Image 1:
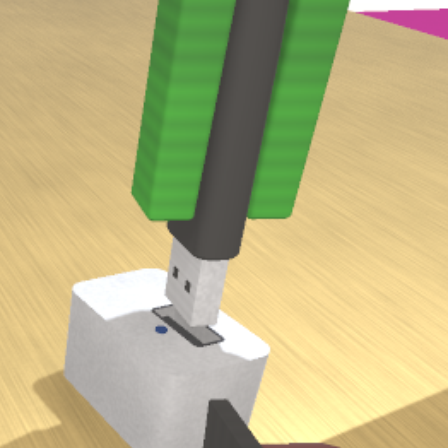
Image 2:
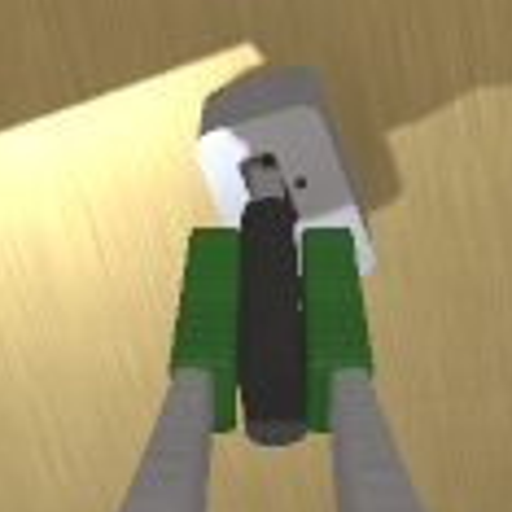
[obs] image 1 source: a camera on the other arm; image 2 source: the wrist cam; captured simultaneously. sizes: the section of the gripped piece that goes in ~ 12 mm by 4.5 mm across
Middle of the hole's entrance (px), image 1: (186, 324)
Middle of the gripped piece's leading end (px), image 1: (189, 310)
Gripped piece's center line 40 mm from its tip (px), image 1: (234, 49)
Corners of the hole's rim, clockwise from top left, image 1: (153, 310), (176, 305), (222, 339), (197, 345)
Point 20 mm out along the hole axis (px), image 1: (210, 212)
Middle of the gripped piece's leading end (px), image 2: (269, 200)
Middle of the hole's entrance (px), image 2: (268, 192)
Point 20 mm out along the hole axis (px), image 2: (268, 256)
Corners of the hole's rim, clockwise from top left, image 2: (240, 164), (270, 155), (296, 219), (267, 228)
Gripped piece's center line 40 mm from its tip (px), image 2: (272, 362)
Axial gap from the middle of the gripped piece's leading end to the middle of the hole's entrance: 2.8 mm
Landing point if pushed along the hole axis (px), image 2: (269, 192)
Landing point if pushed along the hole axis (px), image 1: (186, 324)
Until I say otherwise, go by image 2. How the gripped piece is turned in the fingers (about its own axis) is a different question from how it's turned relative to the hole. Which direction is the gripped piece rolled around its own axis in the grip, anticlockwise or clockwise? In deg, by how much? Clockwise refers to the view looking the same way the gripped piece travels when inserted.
Anticlockwise, 4 deg
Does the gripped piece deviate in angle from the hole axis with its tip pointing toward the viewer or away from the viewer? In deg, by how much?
Toward, 3 deg
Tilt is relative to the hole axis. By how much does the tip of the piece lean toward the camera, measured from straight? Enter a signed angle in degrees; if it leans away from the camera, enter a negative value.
3°
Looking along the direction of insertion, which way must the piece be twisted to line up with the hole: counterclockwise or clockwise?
counterclockwise
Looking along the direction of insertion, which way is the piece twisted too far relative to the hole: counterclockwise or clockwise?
clockwise
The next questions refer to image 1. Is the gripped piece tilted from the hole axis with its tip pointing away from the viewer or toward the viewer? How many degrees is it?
Toward, 2 deg
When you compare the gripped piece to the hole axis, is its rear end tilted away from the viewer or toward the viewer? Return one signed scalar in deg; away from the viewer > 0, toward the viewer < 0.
2
